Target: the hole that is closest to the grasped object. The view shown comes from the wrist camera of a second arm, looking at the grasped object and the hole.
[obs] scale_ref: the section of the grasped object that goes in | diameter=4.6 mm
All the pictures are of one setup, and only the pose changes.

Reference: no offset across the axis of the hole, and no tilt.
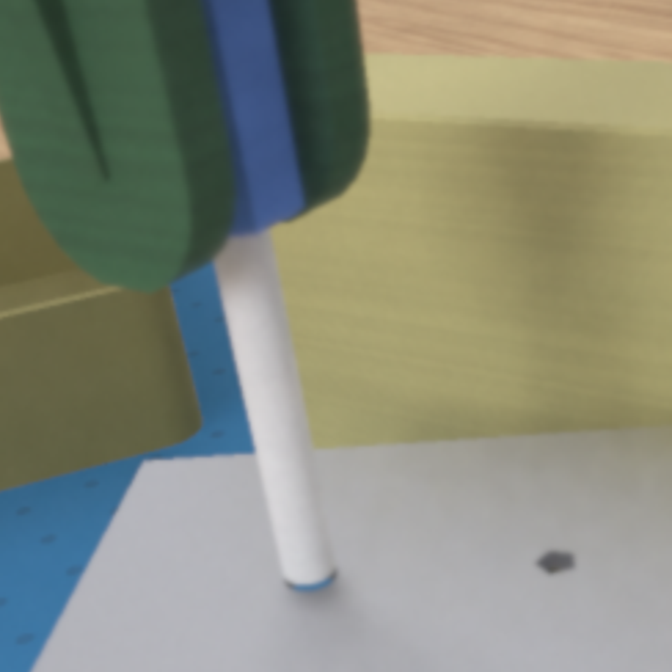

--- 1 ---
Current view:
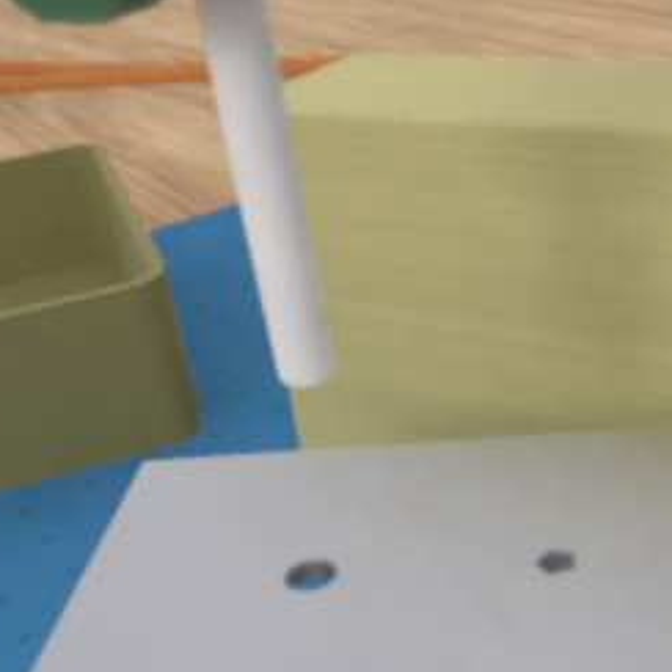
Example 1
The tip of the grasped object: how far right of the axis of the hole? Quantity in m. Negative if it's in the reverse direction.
0.003
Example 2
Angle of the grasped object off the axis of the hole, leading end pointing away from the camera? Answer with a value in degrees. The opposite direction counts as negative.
8
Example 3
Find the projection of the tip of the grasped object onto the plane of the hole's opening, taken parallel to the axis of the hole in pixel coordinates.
(345, 568)

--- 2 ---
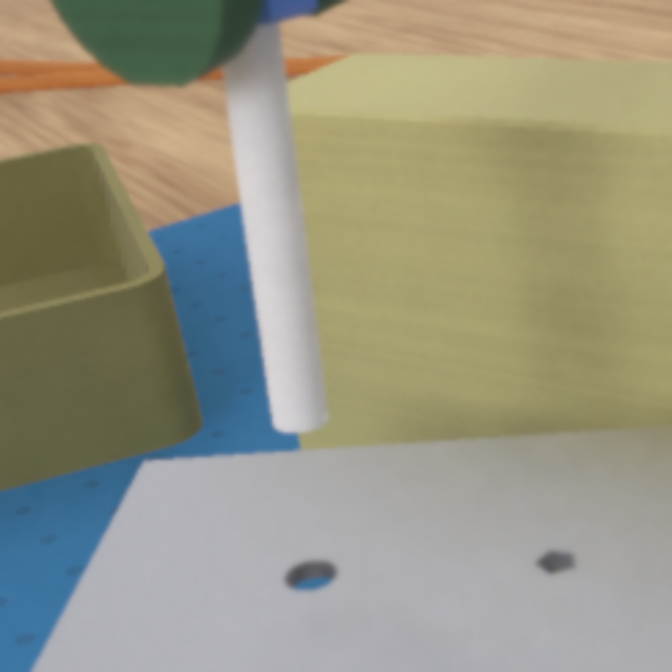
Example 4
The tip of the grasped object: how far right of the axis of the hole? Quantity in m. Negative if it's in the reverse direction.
0.002
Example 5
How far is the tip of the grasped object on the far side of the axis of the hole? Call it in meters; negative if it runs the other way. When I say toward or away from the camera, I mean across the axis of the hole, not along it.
0.003
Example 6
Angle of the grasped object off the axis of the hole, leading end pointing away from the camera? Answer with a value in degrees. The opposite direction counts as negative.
-4
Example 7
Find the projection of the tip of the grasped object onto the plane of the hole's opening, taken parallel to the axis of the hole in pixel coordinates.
(326, 552)

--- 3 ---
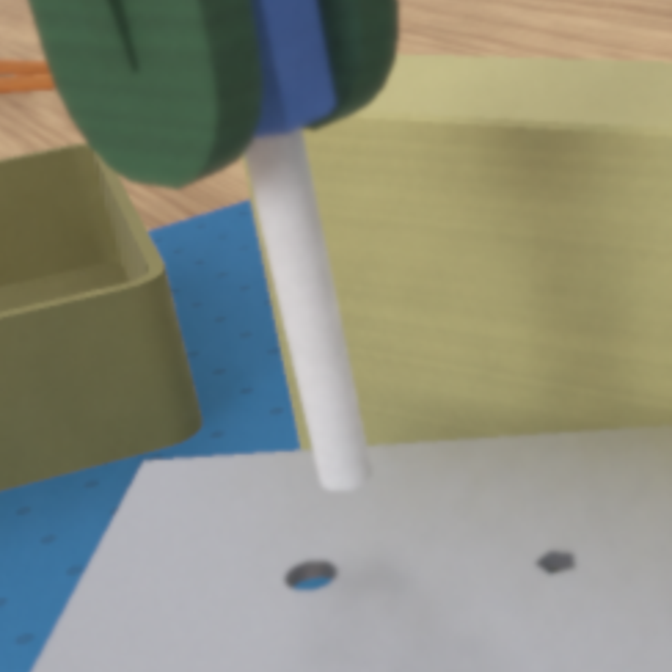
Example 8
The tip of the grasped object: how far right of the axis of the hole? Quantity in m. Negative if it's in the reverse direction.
0.005
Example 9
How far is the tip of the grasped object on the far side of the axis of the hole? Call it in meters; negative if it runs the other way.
0.005
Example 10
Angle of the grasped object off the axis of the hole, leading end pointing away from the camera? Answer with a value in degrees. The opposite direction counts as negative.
2
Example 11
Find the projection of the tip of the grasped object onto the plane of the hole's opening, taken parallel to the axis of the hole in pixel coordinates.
(357, 537)

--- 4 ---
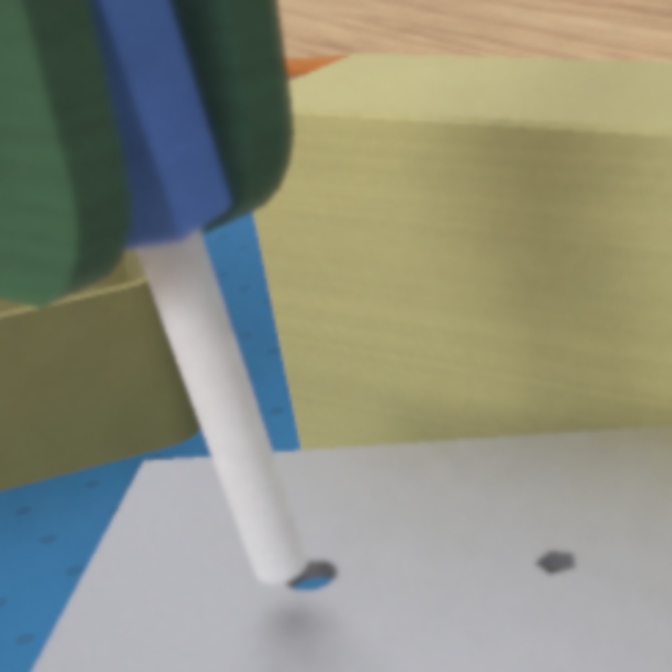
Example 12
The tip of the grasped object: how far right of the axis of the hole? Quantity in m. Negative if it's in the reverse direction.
-0.002
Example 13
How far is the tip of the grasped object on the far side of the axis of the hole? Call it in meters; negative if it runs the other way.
-0.002
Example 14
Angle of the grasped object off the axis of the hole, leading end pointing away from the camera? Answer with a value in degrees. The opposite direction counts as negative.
4
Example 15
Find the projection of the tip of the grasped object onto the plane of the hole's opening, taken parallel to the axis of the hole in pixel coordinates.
(288, 595)

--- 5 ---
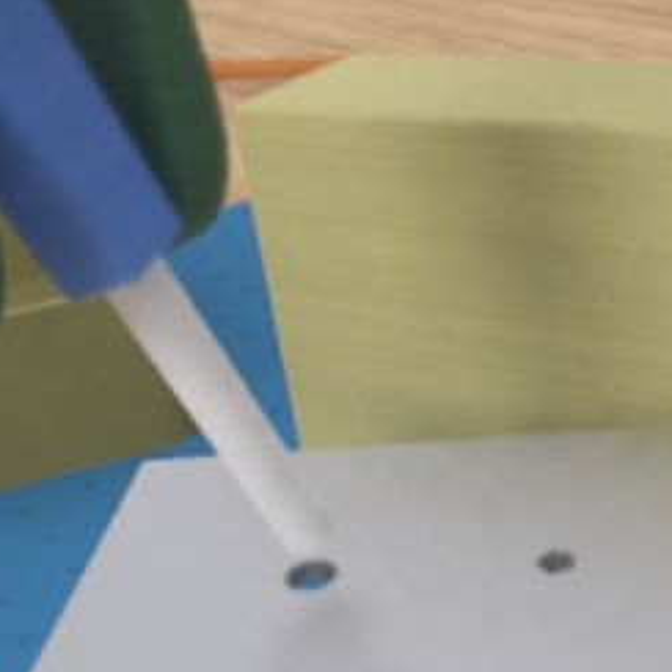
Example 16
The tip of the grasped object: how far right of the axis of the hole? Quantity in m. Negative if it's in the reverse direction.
0.001
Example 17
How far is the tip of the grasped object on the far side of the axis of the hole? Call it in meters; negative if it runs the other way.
-0.001
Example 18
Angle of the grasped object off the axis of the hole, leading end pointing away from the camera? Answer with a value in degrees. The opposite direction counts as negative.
15
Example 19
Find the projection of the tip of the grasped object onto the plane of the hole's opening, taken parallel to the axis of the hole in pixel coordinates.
(318, 579)

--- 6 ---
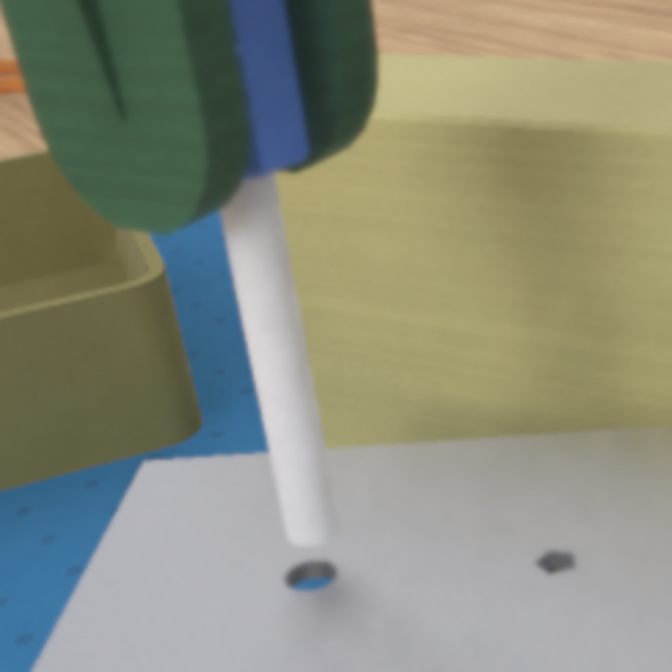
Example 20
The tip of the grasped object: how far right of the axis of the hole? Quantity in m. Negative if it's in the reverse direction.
0.001
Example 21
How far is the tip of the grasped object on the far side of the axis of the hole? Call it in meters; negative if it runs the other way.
0.001
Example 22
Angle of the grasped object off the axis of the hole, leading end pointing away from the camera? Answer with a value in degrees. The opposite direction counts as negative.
-3
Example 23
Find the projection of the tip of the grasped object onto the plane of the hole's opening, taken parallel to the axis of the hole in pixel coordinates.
(320, 566)

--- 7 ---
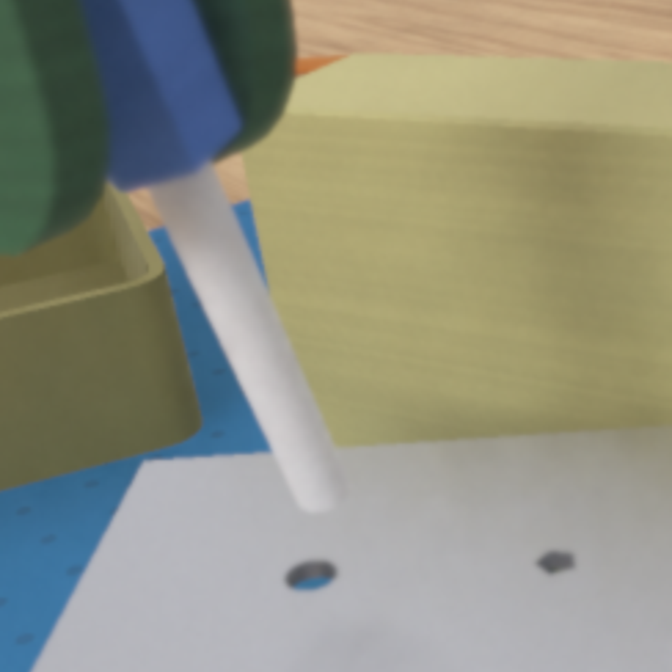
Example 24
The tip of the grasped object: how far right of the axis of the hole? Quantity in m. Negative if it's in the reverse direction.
0.002
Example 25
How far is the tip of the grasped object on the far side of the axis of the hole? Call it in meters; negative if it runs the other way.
-0.003
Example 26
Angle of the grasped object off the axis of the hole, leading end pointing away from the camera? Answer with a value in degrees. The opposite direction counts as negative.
11
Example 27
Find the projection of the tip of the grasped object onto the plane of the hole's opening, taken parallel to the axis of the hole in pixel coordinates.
(342, 586)
